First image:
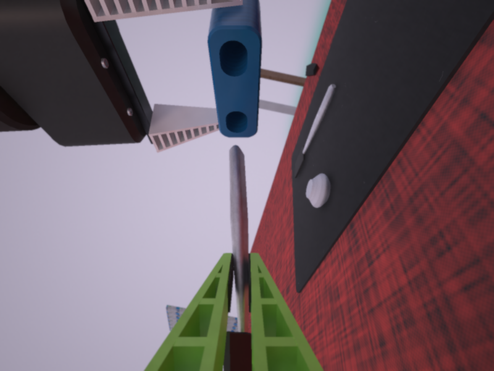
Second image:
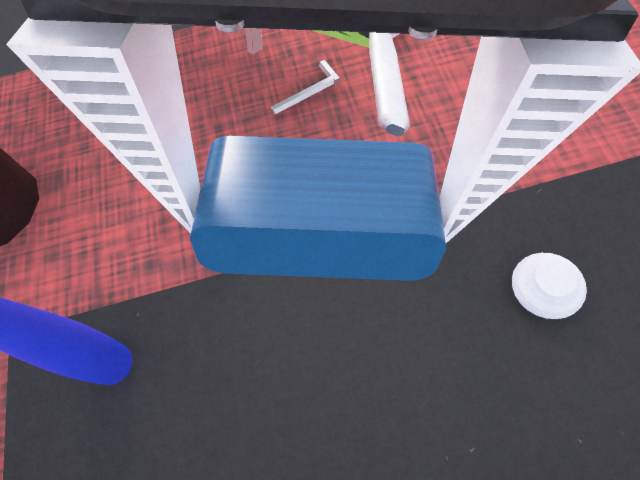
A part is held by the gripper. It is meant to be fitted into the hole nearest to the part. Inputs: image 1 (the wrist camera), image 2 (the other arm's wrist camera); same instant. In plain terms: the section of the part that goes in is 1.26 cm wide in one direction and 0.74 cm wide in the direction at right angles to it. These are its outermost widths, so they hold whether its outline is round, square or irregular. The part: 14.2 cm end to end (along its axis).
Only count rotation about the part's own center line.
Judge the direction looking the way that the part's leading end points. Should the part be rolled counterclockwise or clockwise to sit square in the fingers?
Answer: clockwise
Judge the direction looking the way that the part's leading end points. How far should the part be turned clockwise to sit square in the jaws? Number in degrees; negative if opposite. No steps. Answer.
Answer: +24
